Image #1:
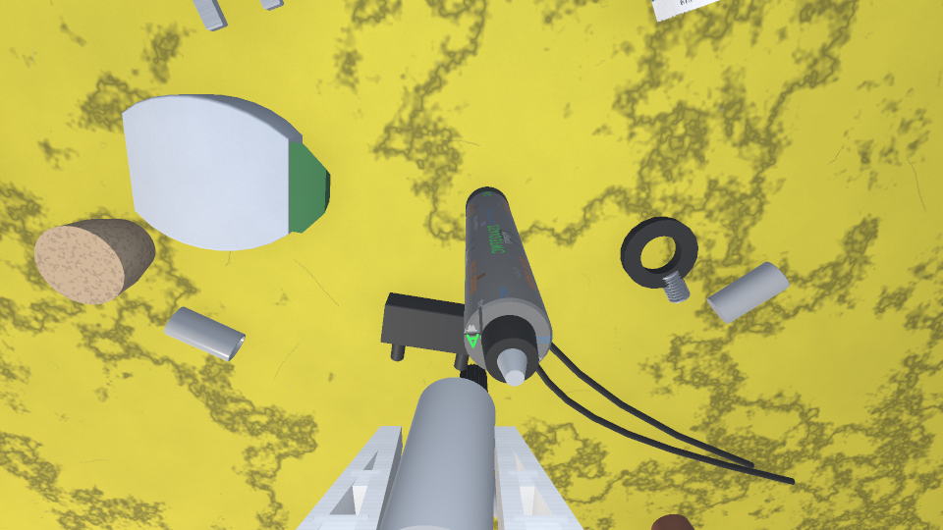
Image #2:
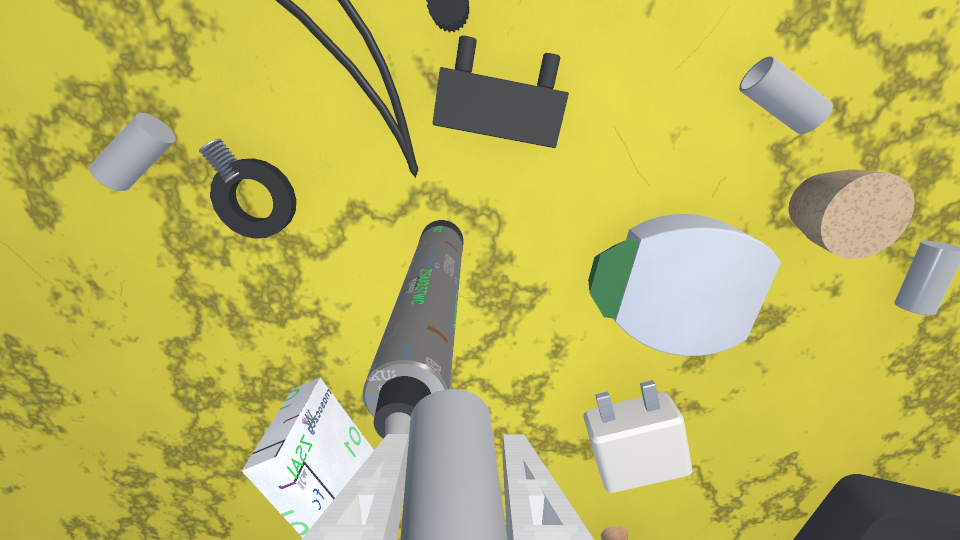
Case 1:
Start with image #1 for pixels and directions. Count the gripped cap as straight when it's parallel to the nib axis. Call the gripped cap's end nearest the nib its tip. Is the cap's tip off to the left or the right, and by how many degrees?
The right, 4°

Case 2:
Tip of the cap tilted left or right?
Right

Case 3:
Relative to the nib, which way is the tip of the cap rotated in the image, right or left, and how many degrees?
Right, 4 degrees

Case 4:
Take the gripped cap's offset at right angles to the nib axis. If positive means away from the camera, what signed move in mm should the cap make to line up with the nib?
-5.7 mm

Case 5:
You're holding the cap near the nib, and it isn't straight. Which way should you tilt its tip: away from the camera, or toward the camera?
toward

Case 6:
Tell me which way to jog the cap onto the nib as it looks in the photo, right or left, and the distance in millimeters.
Right, 10.9 millimeters

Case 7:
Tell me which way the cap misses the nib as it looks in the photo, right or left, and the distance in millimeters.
Left, 10.9 millimeters
